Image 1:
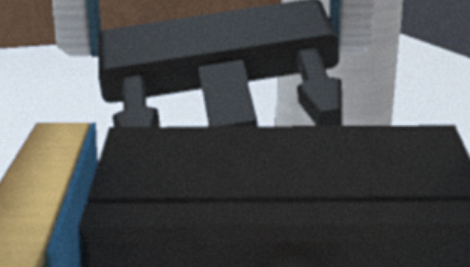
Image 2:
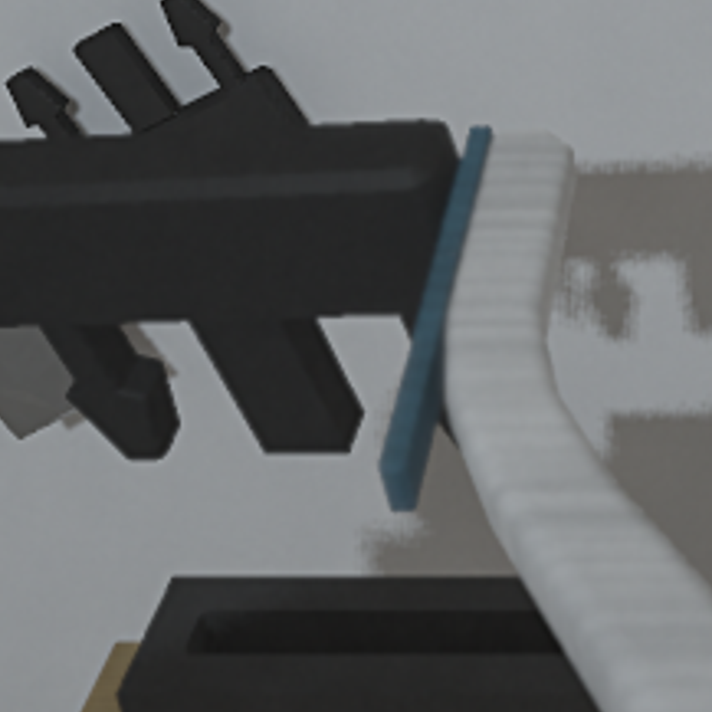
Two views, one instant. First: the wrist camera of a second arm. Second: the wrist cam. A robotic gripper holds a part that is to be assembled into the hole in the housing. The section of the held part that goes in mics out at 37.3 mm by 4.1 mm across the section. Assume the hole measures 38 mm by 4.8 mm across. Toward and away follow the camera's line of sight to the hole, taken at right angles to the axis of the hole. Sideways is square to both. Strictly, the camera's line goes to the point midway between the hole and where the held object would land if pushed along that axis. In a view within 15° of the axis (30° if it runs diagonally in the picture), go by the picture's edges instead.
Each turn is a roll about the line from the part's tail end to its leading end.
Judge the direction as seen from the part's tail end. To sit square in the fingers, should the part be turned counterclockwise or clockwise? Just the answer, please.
Counterclockwise
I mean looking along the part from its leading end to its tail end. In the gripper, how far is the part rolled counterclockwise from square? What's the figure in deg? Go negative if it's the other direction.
4.9
